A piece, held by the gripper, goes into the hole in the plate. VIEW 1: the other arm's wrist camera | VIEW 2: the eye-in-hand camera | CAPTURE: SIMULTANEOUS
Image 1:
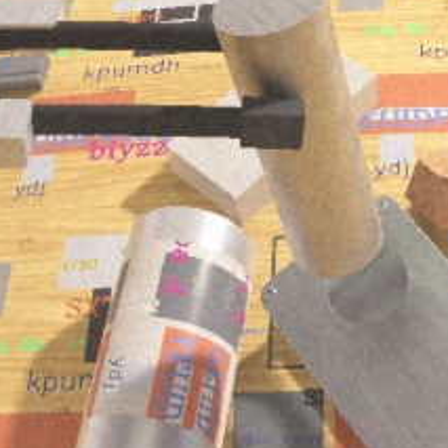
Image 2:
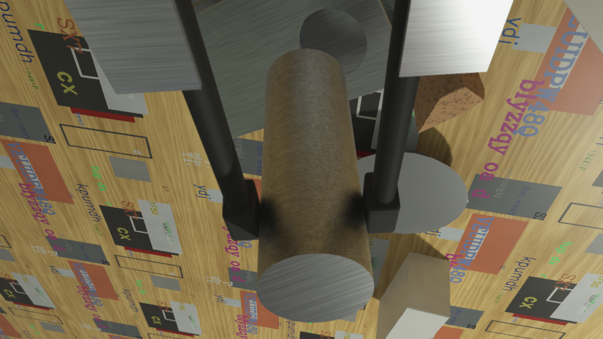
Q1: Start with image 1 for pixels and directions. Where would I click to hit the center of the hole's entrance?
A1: (366, 282)
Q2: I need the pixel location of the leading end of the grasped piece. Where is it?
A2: (337, 242)
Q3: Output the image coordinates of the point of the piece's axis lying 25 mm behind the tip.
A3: (321, 188)
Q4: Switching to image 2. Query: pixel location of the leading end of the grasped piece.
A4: (305, 83)
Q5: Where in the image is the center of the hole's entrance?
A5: (332, 43)
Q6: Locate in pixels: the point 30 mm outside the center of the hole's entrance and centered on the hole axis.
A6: (312, 73)
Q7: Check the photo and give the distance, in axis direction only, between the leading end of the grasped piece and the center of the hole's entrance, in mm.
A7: 38.7
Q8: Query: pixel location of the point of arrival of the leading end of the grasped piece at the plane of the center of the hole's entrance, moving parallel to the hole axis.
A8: (331, 43)
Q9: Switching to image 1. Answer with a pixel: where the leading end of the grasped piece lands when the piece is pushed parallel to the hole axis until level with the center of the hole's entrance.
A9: (366, 283)
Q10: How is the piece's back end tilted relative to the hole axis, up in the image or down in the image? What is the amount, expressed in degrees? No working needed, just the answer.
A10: 19° up
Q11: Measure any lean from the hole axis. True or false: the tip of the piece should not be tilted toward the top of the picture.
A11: False
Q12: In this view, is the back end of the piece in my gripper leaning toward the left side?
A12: No
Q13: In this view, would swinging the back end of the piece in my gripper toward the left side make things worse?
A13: No
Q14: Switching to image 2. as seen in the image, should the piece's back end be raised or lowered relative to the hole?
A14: it should be raised.
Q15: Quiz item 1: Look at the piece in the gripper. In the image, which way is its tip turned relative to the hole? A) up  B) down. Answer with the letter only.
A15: A
